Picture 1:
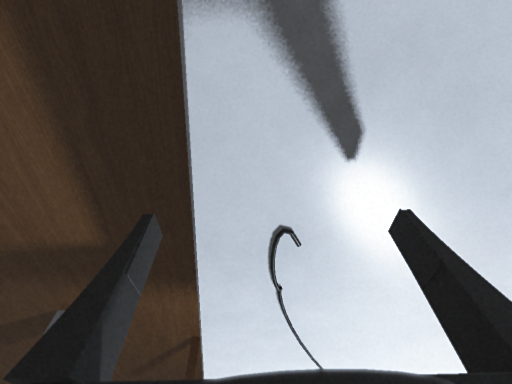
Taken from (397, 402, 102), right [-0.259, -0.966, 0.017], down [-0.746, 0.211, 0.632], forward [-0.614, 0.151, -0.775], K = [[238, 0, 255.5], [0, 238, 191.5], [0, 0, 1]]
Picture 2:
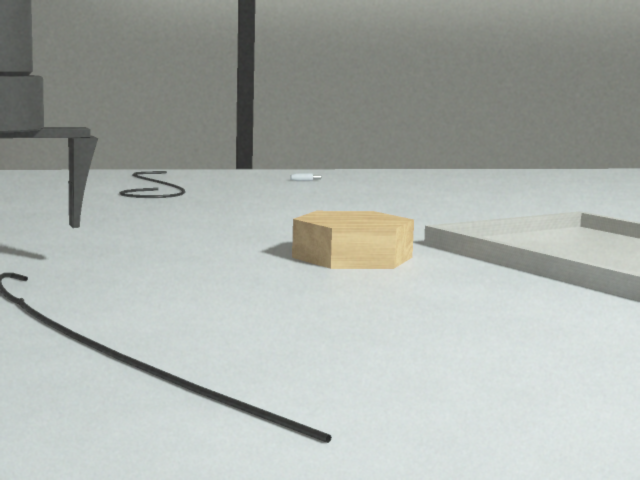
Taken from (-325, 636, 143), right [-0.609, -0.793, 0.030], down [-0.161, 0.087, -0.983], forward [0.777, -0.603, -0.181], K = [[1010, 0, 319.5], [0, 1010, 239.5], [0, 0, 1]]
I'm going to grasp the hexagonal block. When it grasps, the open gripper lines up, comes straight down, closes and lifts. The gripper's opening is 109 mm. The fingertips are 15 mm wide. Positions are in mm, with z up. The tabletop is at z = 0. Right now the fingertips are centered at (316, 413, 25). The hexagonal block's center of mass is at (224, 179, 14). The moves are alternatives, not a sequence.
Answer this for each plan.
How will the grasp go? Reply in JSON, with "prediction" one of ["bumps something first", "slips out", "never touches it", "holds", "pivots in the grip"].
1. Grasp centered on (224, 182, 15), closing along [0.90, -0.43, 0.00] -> {"prediction": "holds"}
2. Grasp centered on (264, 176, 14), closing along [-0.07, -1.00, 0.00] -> {"prediction": "slips out"}
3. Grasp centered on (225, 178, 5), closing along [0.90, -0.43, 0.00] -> {"prediction": "holds"}
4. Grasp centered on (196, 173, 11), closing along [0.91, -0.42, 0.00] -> {"prediction": "bumps something first"}
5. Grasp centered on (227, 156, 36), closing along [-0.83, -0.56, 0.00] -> {"prediction": "never touches it"}
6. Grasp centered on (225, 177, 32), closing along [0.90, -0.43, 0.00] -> {"prediction": "never touches it"}
